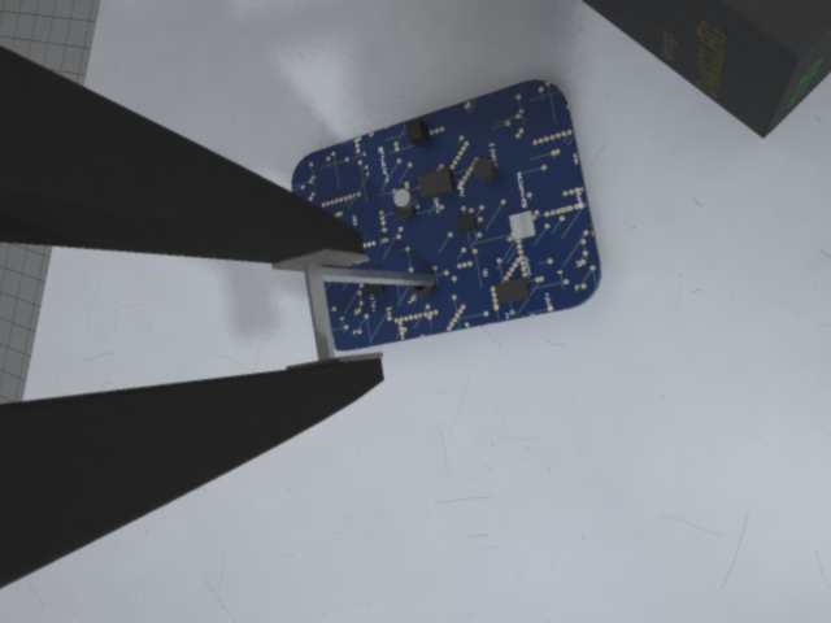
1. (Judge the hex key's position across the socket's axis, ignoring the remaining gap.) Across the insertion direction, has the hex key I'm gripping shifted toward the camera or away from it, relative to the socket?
It has shifted toward the camera.
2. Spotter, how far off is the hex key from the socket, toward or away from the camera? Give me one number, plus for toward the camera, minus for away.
+6.5 mm
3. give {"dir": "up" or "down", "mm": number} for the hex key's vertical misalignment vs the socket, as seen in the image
{"dir": "up", "mm": 1.9}
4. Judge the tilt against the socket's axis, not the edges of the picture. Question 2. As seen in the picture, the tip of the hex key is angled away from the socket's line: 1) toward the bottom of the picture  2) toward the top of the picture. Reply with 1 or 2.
2
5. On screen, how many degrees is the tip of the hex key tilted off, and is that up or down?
3°, up
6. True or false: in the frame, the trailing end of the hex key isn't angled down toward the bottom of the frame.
False
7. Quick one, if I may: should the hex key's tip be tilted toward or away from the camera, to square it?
Away
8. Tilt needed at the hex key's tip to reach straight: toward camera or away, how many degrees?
Away, 6°
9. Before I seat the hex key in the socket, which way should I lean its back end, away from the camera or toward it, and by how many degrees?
Toward the camera, by 6 degrees.
